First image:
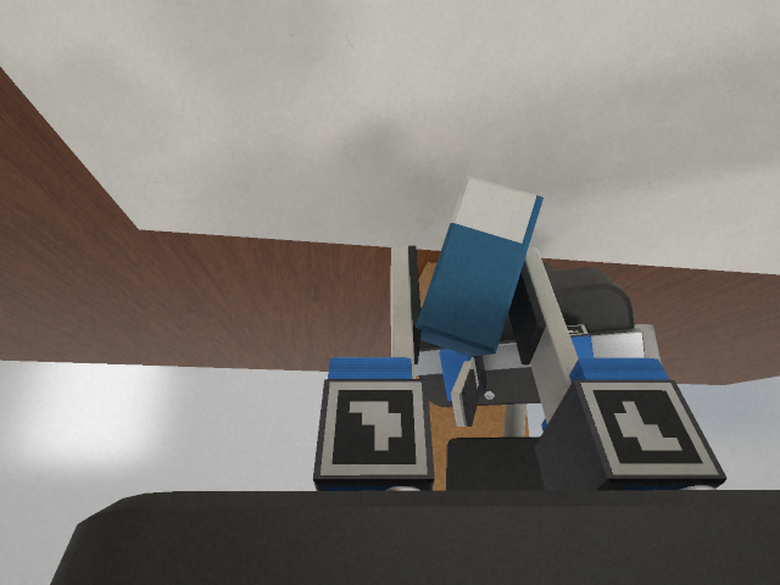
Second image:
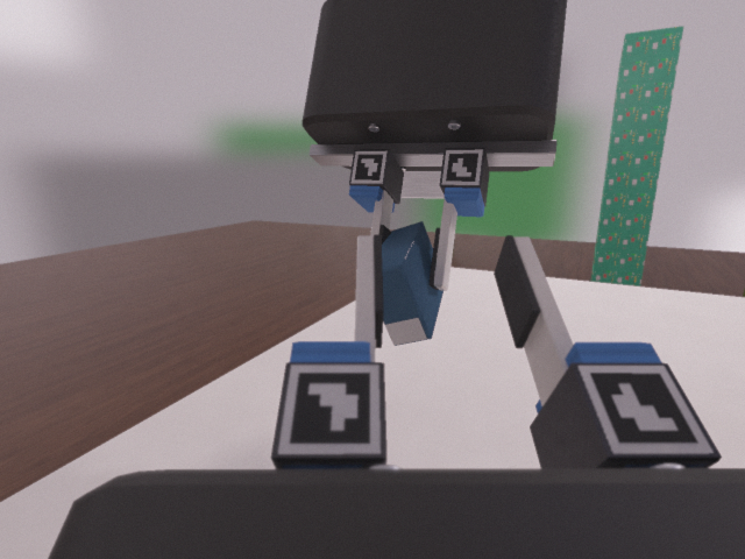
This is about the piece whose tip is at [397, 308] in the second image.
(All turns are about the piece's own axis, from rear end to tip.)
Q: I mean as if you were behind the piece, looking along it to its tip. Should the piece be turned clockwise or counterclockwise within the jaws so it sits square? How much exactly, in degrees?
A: 19° counterclockwise

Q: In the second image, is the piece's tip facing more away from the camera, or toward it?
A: Toward

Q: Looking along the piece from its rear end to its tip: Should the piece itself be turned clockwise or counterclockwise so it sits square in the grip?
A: Counterclockwise

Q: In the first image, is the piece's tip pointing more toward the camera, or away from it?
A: Away

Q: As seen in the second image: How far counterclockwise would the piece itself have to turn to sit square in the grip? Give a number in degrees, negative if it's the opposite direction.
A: -19

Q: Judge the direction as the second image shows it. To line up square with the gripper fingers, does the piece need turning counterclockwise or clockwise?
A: Clockwise
